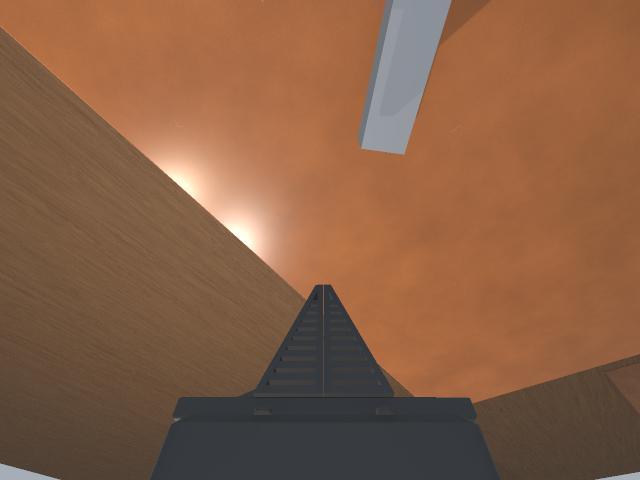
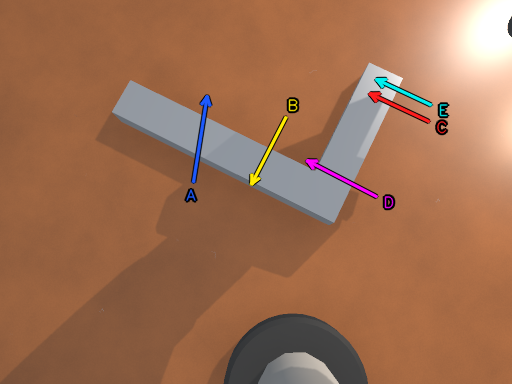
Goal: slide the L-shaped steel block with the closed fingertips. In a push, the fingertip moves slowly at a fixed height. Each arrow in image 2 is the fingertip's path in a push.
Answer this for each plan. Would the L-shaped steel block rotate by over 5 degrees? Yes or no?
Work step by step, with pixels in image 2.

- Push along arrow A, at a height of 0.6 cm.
Center of mass: (273, 144)
Path: (193, 181) to (207, 96)
Looking along the push, its line passes 5.1 cm left of the center of mass.
Pushing on the left turns it clockwise.
Answer: Yes
